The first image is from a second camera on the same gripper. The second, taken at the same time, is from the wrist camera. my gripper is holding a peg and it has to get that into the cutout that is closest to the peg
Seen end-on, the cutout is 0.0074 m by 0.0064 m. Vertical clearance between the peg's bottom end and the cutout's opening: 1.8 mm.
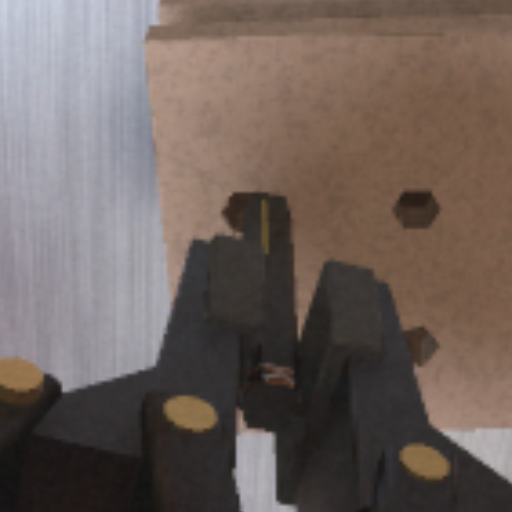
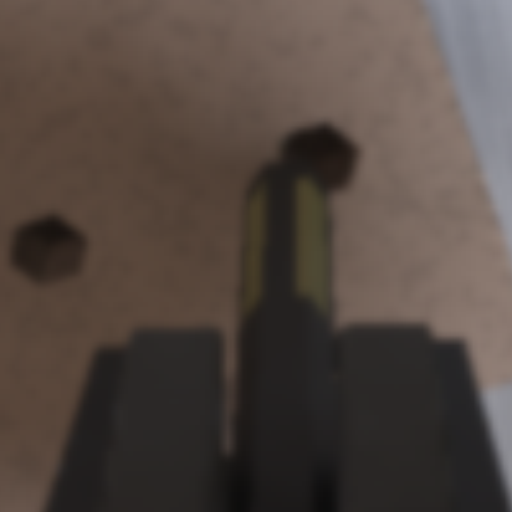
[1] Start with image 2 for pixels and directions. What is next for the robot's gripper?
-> Tilt the peg's rear end 2.2° to the right and 2.9° nearer to the camera, pivoting on its tip. Twist it 17.9° anticlockwise, as seen from its rear end. Move the peg 2.6 mm to the right and 1.6 mm nearer to the camera. Then slide it straight in.
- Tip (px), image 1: [267, 213]
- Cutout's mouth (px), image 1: [247, 213]
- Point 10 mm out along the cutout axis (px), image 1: [243, 248]
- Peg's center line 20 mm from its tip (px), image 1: [268, 282]
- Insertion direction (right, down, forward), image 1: [0.04, -0.50, 0.87]
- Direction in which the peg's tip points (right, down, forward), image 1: [-0.01, -0.46, 0.89]
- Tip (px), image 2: [287, 192]
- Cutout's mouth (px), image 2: [317, 162]
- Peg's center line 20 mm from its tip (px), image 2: [285, 345]
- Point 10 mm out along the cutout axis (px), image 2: [323, 223]
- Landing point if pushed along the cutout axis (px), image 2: [287, 182]
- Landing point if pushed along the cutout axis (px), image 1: [268, 207]
